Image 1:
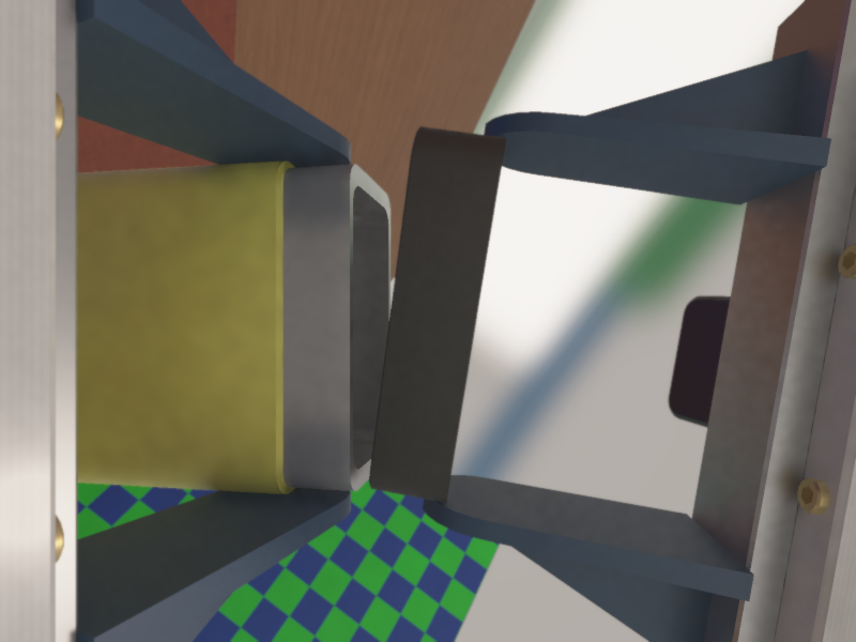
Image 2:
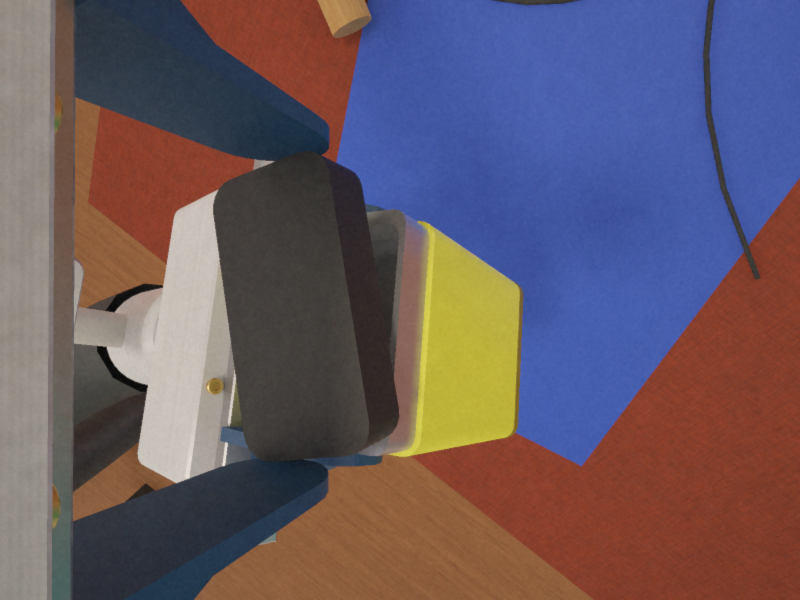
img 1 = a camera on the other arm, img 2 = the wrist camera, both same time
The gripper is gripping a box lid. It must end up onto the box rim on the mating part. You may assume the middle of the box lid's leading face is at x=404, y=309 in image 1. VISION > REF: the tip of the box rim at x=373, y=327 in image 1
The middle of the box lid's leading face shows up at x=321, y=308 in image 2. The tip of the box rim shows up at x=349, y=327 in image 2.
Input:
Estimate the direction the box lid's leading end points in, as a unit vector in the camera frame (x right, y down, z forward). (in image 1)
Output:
[-0.98, -0.16, 0.08]

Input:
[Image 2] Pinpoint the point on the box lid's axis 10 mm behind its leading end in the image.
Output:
x=293, y=308

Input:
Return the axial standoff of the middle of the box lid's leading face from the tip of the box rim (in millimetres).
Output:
6.6 mm

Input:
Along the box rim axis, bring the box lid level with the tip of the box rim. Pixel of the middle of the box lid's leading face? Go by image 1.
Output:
x=368, y=309

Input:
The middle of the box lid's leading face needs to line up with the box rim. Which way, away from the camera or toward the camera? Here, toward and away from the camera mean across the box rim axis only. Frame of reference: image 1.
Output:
away

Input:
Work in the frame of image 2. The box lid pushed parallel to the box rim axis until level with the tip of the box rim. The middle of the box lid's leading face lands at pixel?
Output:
x=340, y=313

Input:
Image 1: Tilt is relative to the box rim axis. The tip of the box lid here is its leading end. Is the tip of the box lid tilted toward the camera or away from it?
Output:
toward

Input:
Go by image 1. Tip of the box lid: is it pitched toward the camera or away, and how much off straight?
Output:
Toward, 5.2°

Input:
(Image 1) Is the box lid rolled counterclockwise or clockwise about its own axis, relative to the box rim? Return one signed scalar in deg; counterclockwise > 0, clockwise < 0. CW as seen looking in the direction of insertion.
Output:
10.7

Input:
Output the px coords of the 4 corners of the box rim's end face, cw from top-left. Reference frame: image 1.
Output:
x=350, y=157, x=390, y=197, x=390, y=457, x=350, y=497

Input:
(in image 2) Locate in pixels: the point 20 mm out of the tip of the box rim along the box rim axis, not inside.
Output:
x=287, y=313

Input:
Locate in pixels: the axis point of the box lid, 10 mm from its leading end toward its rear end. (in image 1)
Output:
x=460, y=318

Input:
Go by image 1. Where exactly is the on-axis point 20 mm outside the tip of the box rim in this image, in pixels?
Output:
x=482, y=327

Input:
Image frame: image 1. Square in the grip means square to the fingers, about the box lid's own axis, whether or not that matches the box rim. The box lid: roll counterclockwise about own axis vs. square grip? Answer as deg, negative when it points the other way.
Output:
10.7

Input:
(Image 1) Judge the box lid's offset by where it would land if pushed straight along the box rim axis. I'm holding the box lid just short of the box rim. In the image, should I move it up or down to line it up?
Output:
down

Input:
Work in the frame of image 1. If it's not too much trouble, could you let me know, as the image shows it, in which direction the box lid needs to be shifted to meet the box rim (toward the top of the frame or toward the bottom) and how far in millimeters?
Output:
Toward the bottom of the frame, 3.2 mm

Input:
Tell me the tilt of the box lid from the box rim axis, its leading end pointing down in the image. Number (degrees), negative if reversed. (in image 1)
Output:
-9.4

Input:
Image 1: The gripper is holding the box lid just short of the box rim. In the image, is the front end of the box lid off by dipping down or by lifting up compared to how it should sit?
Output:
up

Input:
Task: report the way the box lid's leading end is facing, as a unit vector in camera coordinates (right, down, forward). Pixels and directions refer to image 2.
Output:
[0.42, 0.01, 0.91]
